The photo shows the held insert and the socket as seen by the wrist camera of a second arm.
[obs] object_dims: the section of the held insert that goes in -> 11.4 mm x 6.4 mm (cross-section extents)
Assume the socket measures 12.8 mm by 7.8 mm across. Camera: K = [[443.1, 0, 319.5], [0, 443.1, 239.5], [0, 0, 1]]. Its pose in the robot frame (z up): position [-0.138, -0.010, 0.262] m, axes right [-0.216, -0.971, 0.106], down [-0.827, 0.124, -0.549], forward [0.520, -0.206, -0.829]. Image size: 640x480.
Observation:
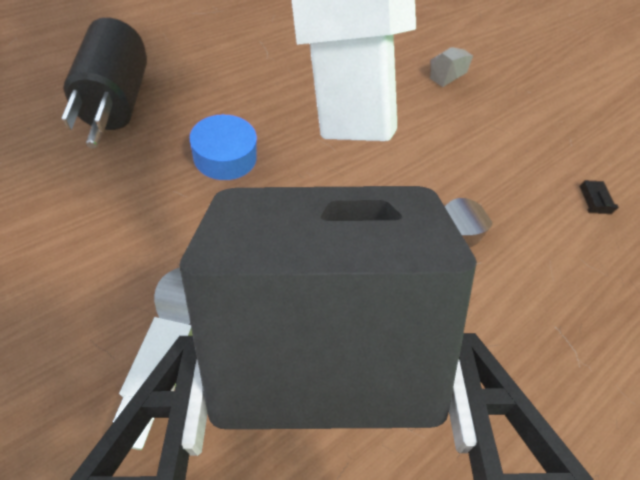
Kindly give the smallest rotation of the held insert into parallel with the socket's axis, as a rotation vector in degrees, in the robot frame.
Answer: [5, -4, -3]

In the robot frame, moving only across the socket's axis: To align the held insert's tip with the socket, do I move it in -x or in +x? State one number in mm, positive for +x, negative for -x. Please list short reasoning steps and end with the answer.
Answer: Move right ≈ 0.0 mm, along [-0.29, -0.94, 0.16]
Move away from the camera ≈ 0.0 mm, along [0.83, -0.33, -0.45]
x: 0.0 × -0.29 + 0.0 × 0.83 = 0.0 mm
Answer: 0.0

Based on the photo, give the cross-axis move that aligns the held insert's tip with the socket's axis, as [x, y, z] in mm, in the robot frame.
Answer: [0.0, 0.0, 0.0]

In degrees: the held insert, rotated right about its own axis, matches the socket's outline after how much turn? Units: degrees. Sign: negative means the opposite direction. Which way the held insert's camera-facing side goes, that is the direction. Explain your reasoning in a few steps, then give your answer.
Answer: Across its tip, its midline runs from [332, 133] to [396, 135]
Matched to the socket, that would run from [327, 138] to [399, 129]
So it's rolled about 33° left
Answer: 33

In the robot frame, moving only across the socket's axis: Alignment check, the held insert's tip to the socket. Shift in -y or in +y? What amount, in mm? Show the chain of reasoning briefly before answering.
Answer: Move right ≈ 0.0 mm, along [-0.29, -0.94, 0.16]
Move away from the camera ≈ 0.0 mm, along [0.83, -0.33, -0.45]
y: 0.0 × -0.94 + 0.0 × -0.33 = 0.0 mm
Answer: 0.0 mm

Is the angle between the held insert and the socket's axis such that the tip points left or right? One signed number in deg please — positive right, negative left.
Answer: 6

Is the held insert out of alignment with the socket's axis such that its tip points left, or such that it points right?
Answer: right

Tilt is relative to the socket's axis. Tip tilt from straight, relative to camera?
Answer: 2° toward the camera.

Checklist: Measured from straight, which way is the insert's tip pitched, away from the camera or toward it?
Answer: The tip is pitched 2° toward the camera.

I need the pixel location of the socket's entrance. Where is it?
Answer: [360, 210]

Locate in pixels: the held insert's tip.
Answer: [363, 134]

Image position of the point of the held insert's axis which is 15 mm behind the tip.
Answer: [354, 21]

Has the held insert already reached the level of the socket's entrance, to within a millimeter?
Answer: no

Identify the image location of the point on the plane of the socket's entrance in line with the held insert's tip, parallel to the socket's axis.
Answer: [360, 210]
